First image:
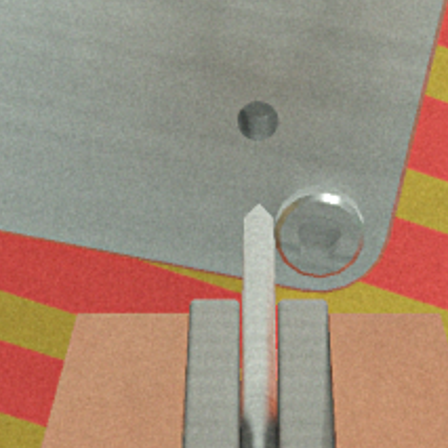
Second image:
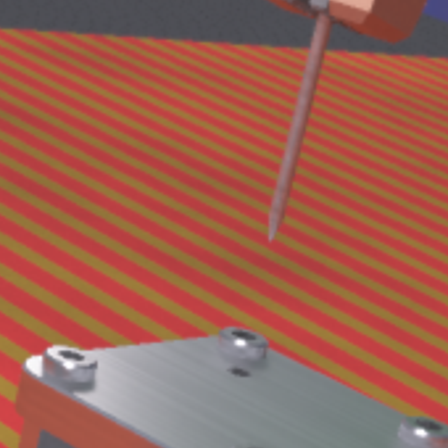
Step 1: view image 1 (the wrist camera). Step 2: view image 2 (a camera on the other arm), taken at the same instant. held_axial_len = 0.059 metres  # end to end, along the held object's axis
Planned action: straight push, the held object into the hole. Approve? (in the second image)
Yes. It's lined up and straight, so slide it straight in.
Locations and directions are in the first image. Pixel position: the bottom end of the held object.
(258, 206)
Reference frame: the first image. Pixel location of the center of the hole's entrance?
(257, 121)
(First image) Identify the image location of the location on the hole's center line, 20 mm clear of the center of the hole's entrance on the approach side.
(256, 217)
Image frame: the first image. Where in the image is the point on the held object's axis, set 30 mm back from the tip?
(258, 427)
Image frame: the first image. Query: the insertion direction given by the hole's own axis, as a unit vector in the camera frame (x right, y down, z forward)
[0.00, -0.27, 0.96]
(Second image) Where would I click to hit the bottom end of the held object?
(270, 241)
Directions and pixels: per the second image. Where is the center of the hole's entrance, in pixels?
(239, 372)
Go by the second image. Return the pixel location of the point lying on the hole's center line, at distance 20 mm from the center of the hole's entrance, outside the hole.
(274, 222)
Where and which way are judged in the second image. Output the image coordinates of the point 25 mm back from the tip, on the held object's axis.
(318, 47)
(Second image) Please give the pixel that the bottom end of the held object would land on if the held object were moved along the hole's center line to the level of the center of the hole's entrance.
(238, 371)
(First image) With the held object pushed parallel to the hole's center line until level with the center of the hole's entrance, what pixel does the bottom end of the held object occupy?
(259, 122)
